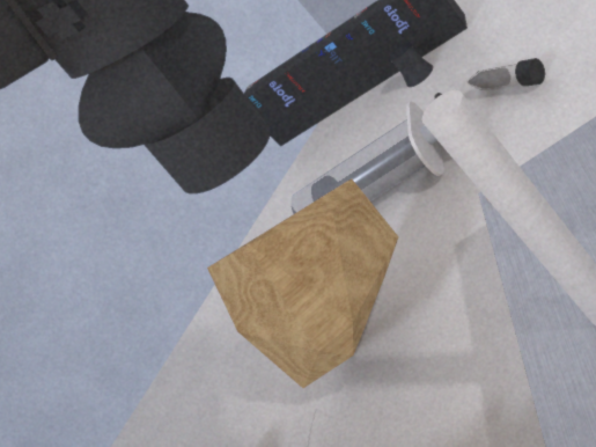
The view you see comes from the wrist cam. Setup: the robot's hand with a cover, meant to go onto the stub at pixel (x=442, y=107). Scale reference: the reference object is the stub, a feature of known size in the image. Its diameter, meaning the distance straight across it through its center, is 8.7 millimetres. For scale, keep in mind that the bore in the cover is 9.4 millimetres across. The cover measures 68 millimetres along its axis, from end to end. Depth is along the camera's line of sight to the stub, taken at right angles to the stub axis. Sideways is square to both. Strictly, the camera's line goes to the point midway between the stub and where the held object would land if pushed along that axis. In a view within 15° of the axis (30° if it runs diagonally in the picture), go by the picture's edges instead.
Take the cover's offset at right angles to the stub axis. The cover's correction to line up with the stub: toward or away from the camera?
Away
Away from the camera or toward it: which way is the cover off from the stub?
toward
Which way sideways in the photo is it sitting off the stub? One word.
left
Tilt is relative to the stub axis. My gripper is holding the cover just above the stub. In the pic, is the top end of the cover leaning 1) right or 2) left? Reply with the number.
1
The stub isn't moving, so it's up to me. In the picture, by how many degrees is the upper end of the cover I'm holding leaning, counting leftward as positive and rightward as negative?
-7.9°
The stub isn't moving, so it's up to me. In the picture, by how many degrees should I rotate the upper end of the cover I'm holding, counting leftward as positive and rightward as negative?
7.9°
